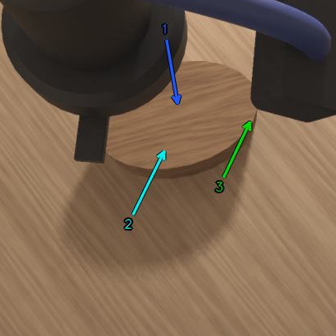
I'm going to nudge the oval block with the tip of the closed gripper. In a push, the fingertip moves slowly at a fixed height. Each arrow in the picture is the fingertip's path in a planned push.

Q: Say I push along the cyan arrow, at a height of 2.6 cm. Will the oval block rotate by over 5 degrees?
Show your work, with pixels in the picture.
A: The push goes from (133, 213) to (163, 151).
In the picture, it goes mostly up.
The center of mass is at (179, 121).
The push's line passes through the center of mass.
Pushing up, through the center of mass, slides it with almost no turn.
Answer: No.
